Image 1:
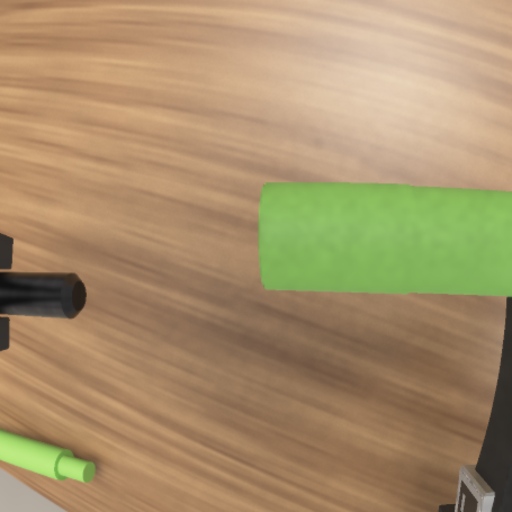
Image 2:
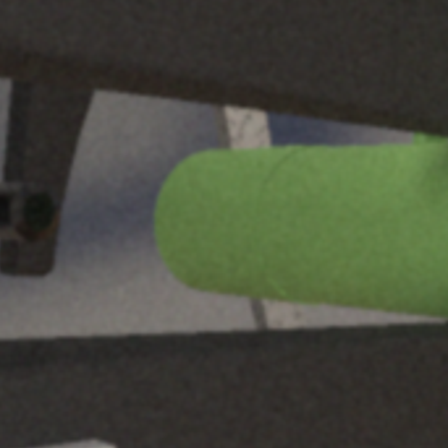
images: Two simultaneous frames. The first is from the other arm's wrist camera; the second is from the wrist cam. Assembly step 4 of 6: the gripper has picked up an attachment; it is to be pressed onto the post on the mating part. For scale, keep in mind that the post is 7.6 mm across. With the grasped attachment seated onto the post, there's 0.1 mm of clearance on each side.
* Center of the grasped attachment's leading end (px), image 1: (265, 236)
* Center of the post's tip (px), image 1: (79, 296)
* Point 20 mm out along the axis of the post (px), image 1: (199, 300)
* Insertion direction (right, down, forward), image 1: [-0.95, -0.04, 0.31]
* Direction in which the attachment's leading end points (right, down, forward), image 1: [-0.95, -0.03, 0.32]
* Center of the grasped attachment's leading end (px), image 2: (212, 221)
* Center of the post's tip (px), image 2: (39, 211)
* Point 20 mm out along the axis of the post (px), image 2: (101, 214)
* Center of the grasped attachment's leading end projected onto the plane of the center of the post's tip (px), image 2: (104, 216)
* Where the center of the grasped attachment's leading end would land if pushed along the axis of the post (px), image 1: (82, 236)
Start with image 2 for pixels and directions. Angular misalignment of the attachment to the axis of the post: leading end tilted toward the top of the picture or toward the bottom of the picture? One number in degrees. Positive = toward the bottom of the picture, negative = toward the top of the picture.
0
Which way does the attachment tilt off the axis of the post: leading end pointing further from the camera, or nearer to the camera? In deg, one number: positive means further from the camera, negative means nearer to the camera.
0
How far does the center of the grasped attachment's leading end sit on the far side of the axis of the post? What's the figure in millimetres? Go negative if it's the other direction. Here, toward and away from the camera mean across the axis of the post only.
+9.7
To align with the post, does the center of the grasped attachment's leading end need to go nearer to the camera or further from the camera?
Nearer
